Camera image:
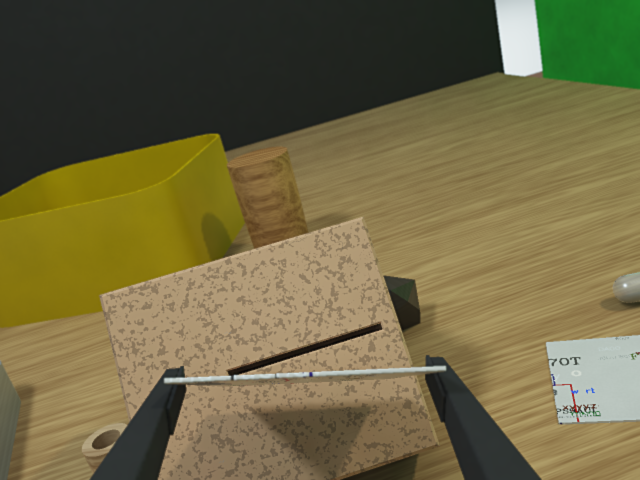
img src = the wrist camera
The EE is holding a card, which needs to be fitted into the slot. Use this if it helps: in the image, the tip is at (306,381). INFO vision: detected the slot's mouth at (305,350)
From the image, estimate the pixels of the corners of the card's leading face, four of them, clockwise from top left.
(227,383), (384,376), (384,379), (227,386)
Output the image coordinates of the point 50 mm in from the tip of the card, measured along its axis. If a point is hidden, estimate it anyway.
(306,378)
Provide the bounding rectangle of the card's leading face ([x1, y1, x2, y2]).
[227, 376, 384, 386]
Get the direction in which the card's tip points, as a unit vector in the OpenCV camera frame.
[-0.03, 0.23, 0.97]
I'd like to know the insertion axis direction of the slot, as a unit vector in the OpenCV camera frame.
[-0.02, 0.21, 0.98]
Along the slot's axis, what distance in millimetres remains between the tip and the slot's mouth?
Unclear from nearly end-on: probably 4 to 27 mm. A look from the side would help.
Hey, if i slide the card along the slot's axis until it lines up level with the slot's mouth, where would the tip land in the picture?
(306,381)
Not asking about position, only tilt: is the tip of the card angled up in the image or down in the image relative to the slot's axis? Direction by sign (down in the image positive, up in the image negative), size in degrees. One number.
1.3
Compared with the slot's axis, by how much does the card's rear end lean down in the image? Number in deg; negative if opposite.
-1.3
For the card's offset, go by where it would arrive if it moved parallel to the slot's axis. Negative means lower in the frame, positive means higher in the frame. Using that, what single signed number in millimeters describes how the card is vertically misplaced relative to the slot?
-10 mm
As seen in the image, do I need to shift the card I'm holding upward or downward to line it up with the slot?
upward
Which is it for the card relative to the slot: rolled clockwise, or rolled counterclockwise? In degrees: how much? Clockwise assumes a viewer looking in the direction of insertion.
clockwise, 14.8°
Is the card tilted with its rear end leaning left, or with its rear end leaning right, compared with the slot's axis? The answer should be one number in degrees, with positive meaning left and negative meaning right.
-0.4
